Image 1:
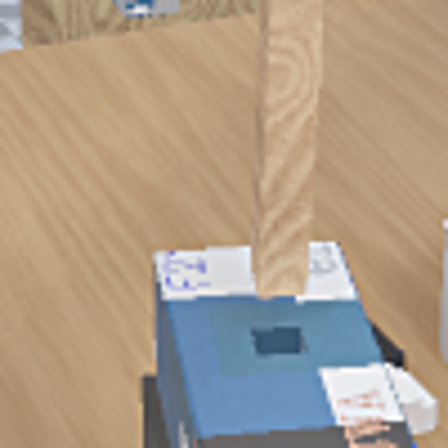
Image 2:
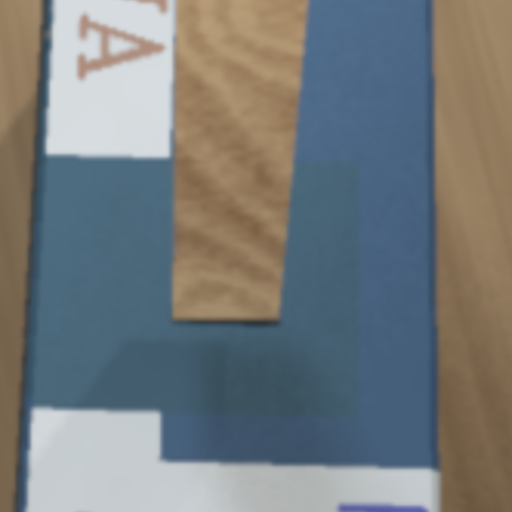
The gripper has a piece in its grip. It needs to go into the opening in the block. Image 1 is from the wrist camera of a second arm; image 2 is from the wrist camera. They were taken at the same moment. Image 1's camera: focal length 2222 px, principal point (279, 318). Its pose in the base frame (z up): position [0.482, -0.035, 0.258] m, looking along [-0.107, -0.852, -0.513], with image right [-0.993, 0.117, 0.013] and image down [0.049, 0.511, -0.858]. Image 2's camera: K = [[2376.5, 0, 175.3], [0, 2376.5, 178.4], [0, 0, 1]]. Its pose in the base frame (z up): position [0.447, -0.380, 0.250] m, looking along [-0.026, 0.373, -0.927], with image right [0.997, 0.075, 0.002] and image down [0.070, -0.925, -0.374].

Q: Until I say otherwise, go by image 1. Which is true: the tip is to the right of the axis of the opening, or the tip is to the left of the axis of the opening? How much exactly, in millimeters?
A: 0.3 mm left
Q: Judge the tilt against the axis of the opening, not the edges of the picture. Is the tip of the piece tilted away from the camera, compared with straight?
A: Yes
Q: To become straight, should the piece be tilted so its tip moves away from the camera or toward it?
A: It should be tilted so its tip moves toward the camera.
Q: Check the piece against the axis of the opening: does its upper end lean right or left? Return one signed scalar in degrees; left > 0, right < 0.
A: -1
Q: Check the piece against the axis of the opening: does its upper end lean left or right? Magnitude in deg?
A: 1 degree right
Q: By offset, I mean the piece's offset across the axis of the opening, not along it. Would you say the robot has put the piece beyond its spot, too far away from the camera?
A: Yes
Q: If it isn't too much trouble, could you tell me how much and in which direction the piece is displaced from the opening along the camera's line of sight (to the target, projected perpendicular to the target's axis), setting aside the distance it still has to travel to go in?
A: 3.0 mm away from the camera
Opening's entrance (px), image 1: (279, 339)
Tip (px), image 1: (278, 282)
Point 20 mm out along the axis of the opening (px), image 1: (281, 223)
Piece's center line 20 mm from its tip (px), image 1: (283, 174)
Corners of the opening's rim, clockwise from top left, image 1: (250, 328), (300, 324), (308, 351), (257, 355)
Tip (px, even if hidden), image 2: (225, 275)
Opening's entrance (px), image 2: (227, 273)
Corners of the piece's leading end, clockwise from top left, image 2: (180, 234), (271, 235), (272, 317), (179, 315)
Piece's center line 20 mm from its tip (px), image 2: (232, 129)
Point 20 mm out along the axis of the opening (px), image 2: (234, 173)
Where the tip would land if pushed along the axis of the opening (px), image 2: (223, 312)
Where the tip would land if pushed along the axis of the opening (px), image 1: (277, 329)
